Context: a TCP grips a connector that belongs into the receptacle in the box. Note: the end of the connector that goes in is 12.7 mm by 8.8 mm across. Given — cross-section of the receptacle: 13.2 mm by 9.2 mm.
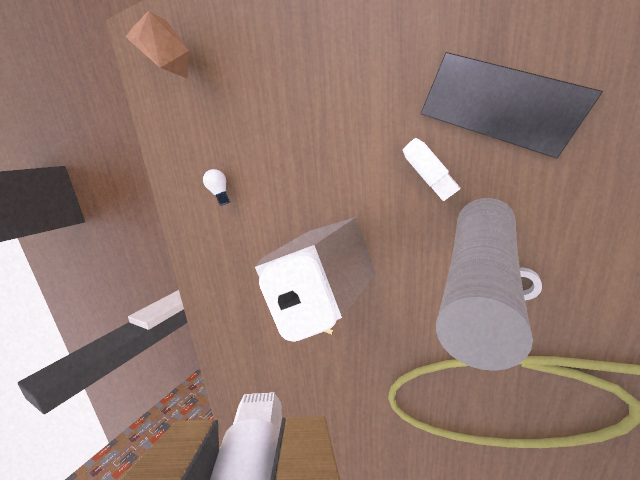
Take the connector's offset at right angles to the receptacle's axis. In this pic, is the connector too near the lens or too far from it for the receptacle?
Too far
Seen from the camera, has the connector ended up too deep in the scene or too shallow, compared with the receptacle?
Too deep
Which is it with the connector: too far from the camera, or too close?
Too far from the camera, 1.4 mm.
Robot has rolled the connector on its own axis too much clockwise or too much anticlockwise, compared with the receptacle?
clockwise
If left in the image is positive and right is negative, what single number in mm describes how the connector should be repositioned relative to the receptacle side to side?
-2.4 mm
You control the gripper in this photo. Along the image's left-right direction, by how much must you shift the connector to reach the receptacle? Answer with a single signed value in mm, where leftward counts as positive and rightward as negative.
-2.4 mm
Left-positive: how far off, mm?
2.4 mm
